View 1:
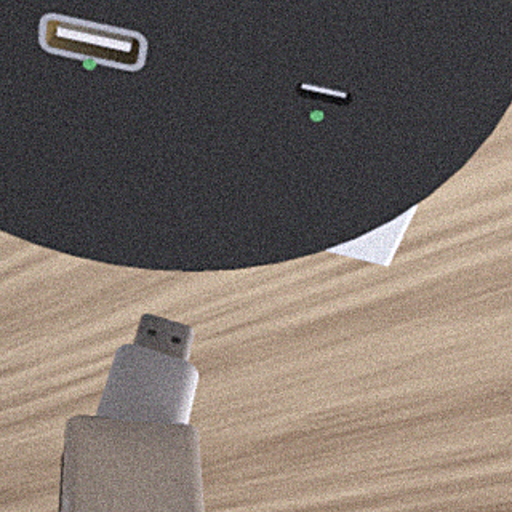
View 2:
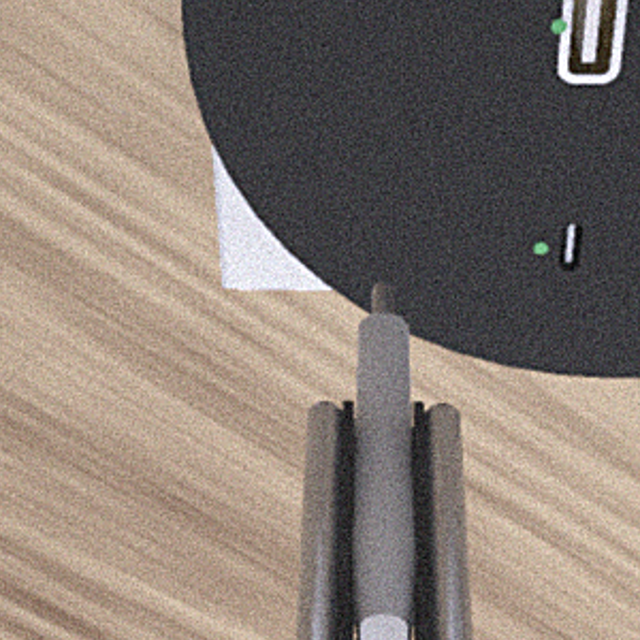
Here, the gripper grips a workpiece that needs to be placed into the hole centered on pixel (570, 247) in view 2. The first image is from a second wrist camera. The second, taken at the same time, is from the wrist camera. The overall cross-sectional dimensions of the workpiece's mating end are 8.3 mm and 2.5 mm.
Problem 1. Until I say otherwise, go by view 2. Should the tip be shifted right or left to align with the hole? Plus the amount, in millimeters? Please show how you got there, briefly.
Tip at [383, 309], hole at [570, 247]
Gap along the axis ≈ 28.7 mm
Pushed straight in, it lands at [383, 157]
Its miss has a component of 176.2 px left
Scale that way ≈ 7.13 px/mm
Offset = 176.2 / 7.13 = 24.7 mm
Answer: 24.7 mm right

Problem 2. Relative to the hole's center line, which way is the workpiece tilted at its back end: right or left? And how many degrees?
0°

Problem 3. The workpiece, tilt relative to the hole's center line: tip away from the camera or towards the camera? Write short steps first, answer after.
Tip at [383, 309]
30 mm back along its center line: [383, 534]
If it were straight, that would be at [383, 544]
The difference has a component of 10.2 px towards the camera
At about 7.24 px/mm, that's 10.2 / 7.24 = 1.4 mm
Its back end leans asin(1.4 / 30) = 3° that way, so its tip points away from the camera
Answer: Away

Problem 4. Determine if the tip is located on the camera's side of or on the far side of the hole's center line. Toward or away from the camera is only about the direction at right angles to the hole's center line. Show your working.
View 2: tip at [383, 309], hole at [570, 247]
View 1: tip at [168, 323], hole at [323, 93]
Let g be the gap along the axis, d the offset away from view 2's camera, and s the offset to the right in view 2
s ≈ -24.7 mm
In view 2 it looks 3.4 mm out along the axis: 0.67 g + 0.74 d + 0.08 s = 3.4
In view 1 it looks -20.6 mm across the axis (right is positive): 1.0 d + 0.07 s = -20.6
Solving: g = 28.9 mm, d = -18.9 mm
Answer: Camera's side
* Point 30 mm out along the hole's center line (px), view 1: [314, 239]
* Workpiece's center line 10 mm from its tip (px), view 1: [152, 380]
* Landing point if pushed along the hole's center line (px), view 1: [196, 189]

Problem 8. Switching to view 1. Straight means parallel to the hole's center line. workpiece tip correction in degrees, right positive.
-3

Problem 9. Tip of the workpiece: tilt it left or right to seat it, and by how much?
Left by 3°
